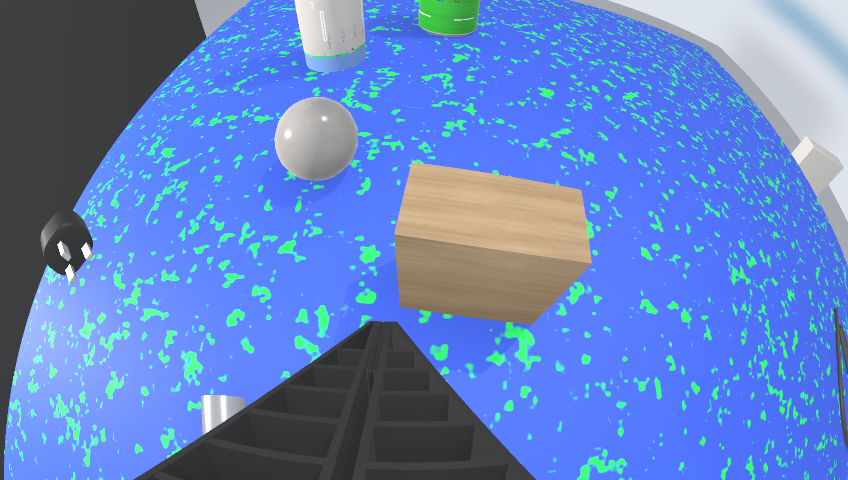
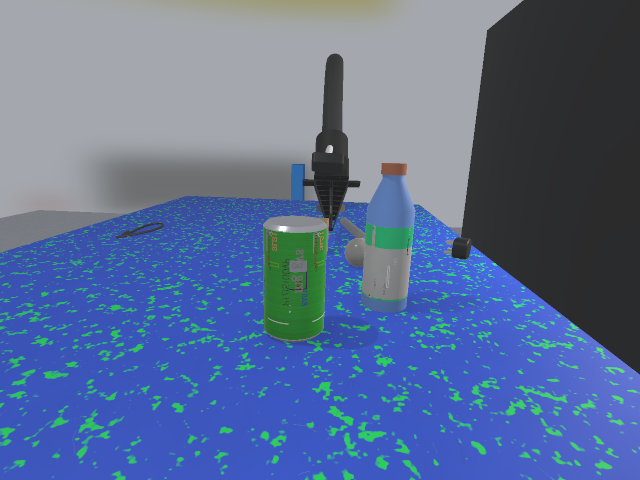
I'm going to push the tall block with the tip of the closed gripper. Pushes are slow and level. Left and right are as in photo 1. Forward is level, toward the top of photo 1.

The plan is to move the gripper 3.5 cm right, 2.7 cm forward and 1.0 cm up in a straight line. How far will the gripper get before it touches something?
About 2.9 cm
